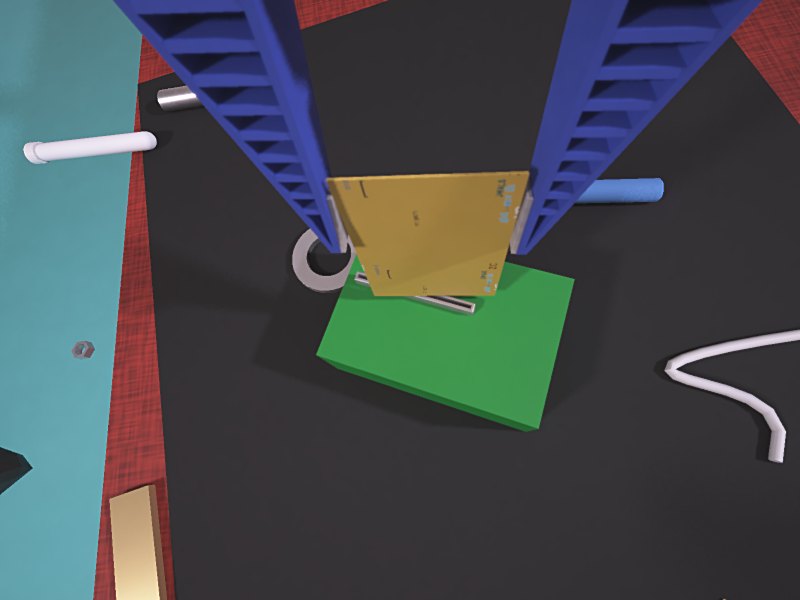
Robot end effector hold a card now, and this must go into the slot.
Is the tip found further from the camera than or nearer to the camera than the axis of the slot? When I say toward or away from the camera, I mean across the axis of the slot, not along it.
nearer
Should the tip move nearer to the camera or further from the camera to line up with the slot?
further
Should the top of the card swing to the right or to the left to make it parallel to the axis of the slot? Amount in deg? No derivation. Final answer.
left, 2°
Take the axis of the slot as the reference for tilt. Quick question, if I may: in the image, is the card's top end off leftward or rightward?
It is off 2° rightward.
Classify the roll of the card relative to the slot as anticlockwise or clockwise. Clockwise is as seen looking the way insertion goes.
anticlockwise
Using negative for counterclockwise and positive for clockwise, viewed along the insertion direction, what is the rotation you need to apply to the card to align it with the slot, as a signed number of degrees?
+17°
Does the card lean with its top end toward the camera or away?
away
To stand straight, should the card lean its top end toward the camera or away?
toward
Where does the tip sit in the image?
(433, 294)
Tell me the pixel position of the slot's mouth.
(412, 290)
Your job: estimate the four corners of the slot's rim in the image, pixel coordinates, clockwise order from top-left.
(359, 274), (470, 304), (469, 308), (358, 277)
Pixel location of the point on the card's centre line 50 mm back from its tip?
(429, 241)
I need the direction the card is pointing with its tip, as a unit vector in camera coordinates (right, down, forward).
[0.10, 0.36, 0.93]
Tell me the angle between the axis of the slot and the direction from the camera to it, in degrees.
21°
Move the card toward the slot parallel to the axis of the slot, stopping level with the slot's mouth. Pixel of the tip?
(433, 295)
